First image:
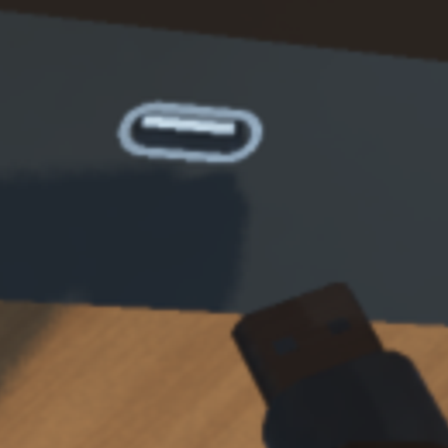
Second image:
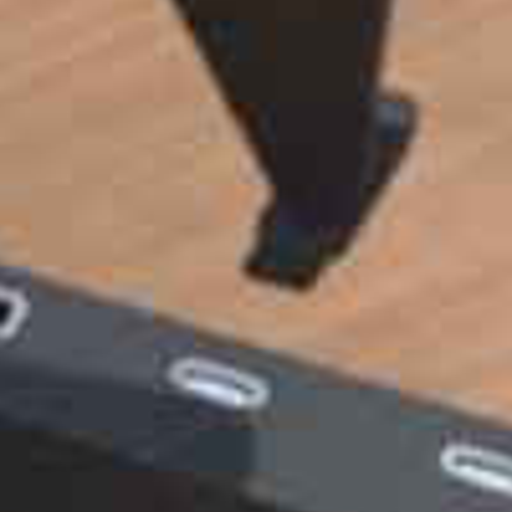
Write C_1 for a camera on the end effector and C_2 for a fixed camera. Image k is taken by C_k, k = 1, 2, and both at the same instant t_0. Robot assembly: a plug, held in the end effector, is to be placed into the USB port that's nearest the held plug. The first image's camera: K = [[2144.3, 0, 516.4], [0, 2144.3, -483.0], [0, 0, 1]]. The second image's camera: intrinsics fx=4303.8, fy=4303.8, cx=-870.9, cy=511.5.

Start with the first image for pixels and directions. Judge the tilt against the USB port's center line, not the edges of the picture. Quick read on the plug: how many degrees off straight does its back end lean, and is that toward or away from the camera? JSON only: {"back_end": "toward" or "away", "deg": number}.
{"back_end": "away", "deg": 9.5}

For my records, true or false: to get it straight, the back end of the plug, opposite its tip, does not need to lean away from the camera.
True

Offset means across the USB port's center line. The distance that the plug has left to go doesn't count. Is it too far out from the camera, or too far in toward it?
Too far out from the camera, 1.7 mm.

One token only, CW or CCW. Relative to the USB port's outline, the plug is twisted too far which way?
CCW

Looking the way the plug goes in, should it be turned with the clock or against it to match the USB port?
With it

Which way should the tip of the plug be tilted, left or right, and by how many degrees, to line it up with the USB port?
Right, 9.3 degrees

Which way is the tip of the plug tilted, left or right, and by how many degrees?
Left, 9.3 degrees

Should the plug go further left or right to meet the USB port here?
left

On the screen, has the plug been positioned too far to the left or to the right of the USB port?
It has been positioned too far to the right.
